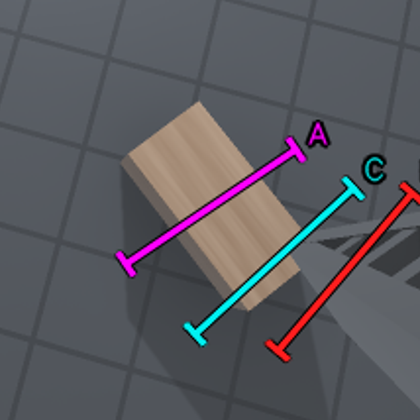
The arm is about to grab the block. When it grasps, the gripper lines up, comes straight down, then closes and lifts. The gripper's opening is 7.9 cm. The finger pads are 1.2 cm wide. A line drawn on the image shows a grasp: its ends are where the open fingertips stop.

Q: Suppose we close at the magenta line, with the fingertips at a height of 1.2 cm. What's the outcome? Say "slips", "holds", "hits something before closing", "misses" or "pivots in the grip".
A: holds
